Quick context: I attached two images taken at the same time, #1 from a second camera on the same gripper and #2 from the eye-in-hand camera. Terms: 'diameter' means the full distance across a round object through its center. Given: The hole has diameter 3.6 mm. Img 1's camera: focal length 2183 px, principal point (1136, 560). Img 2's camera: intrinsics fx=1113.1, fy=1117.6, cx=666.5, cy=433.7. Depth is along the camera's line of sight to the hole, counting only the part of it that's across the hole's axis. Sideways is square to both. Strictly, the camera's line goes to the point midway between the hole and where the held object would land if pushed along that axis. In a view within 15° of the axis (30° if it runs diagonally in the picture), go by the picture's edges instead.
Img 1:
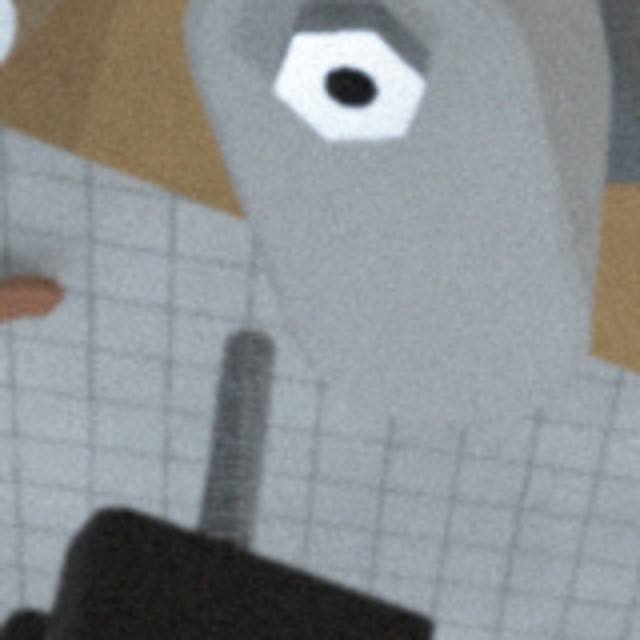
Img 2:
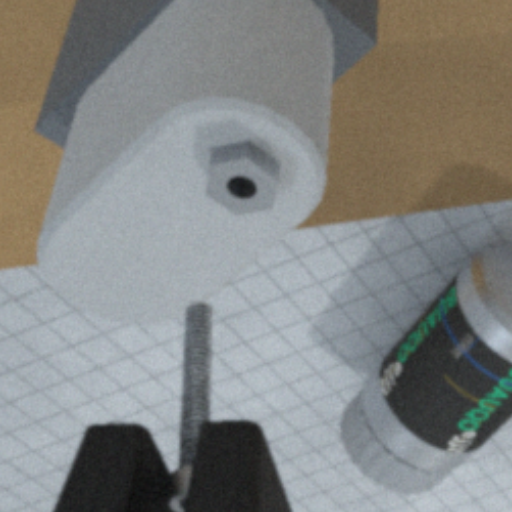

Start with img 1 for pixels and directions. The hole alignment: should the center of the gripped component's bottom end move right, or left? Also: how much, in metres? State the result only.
0.0024 m right
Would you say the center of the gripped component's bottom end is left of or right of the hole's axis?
Left
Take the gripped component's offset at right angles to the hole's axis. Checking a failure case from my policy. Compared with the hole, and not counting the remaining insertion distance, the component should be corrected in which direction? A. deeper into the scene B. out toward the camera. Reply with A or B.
B
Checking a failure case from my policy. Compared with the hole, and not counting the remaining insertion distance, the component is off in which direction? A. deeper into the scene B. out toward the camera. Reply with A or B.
A
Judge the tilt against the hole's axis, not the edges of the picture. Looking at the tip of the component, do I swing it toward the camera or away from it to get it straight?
Toward
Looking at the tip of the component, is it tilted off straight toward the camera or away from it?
Away
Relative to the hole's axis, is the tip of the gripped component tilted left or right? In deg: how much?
3° left
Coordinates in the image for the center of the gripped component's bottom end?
(250, 345)
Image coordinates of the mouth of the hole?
(350, 87)
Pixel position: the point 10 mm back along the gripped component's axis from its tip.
(234, 467)
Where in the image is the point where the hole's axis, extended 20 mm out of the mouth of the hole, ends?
(306, 297)
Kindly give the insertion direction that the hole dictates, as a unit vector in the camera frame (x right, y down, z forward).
[-0.10, -0.76, 0.64]
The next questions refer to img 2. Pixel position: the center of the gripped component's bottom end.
(199, 309)
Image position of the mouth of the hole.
(241, 187)
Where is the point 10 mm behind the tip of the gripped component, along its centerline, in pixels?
(197, 378)
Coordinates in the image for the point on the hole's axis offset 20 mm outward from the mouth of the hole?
(227, 299)
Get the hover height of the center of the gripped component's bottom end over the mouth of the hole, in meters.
0.0233
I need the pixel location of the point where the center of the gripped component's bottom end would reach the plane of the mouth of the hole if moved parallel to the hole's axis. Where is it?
(220, 176)
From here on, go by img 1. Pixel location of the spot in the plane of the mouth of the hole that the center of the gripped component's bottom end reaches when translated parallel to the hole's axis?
(308, 95)
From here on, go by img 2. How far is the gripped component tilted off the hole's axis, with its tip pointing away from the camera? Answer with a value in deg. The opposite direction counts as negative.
-1
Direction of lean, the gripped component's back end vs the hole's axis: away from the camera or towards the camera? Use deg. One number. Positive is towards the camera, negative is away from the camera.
-1
